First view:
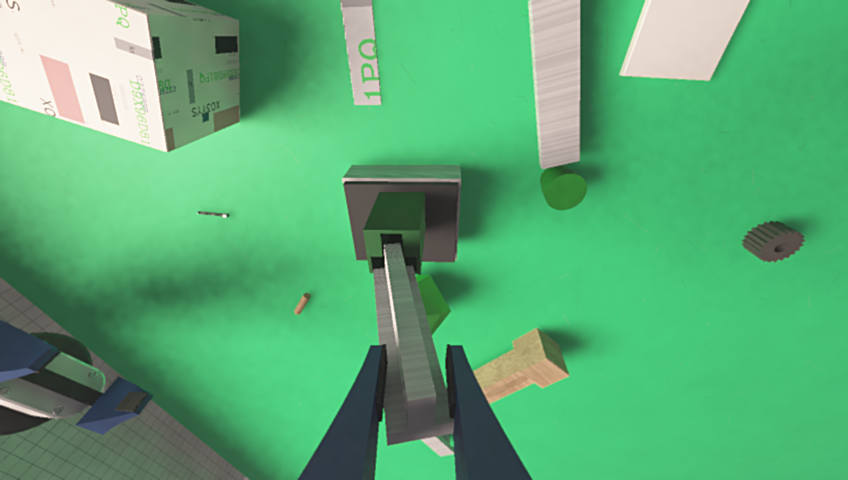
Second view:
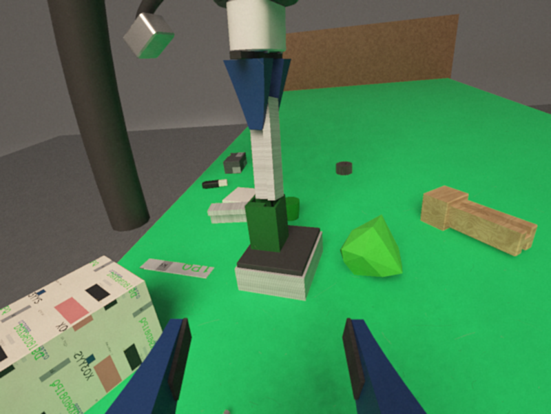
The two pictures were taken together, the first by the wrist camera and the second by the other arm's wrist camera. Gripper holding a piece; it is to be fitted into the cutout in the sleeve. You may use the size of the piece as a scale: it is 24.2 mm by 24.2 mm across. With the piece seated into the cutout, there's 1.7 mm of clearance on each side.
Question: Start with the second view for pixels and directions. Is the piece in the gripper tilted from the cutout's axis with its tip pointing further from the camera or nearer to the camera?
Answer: Nearer

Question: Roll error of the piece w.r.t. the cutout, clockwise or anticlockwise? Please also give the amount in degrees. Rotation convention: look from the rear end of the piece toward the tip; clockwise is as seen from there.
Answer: Clockwise, 2°

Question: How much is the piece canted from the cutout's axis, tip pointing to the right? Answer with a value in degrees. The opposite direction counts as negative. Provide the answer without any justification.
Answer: -3

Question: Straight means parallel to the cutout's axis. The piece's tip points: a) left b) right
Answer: a

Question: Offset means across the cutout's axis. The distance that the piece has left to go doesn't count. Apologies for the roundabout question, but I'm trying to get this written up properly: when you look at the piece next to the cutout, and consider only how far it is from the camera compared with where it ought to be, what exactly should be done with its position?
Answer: Move it farther from the camera

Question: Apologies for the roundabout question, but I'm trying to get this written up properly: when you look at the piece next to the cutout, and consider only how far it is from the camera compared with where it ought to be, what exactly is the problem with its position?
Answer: It's too close to the camera

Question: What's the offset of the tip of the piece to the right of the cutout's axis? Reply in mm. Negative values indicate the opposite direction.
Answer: +3.5

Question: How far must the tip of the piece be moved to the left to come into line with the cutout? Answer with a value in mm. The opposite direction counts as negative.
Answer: +3.5
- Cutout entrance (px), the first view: [393, 253]
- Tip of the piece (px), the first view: [392, 261]
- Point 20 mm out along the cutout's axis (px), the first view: [387, 274]
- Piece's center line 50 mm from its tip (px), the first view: [403, 321]
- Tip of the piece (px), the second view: [268, 197]
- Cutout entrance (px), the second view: [265, 199]
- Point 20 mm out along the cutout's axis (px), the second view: [263, 181]
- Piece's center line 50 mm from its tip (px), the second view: [264, 147]
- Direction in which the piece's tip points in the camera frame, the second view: [0.07, 0.98, 0.21]
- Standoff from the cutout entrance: 2.8 mm
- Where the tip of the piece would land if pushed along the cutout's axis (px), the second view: [268, 200]
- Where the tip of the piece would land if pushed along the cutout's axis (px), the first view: [393, 258]
